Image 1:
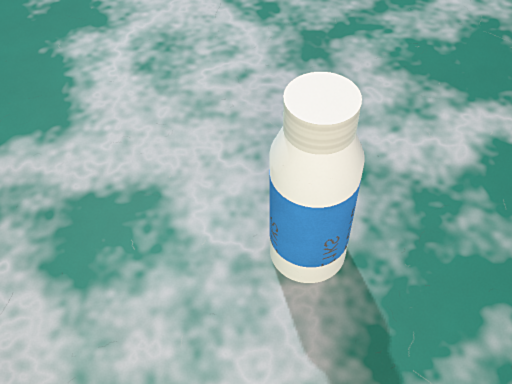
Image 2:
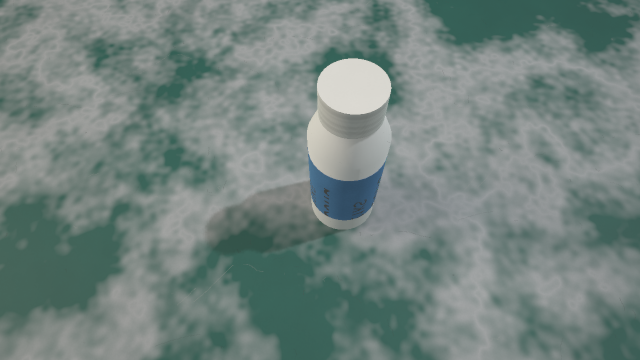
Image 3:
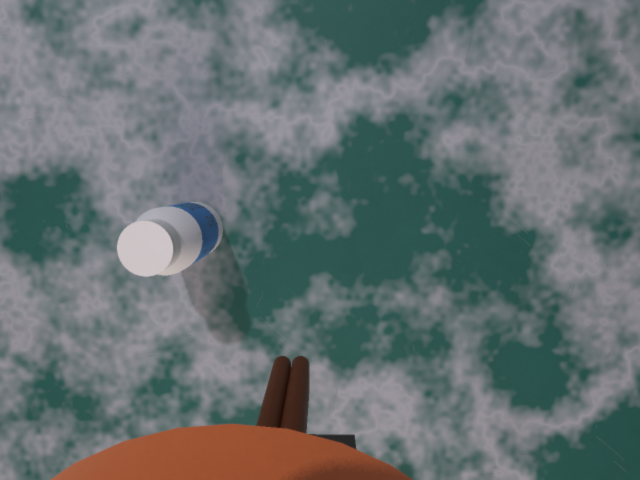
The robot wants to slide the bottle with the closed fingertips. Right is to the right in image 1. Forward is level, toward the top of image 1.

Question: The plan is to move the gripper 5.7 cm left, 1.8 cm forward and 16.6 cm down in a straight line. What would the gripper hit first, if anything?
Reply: The bottle
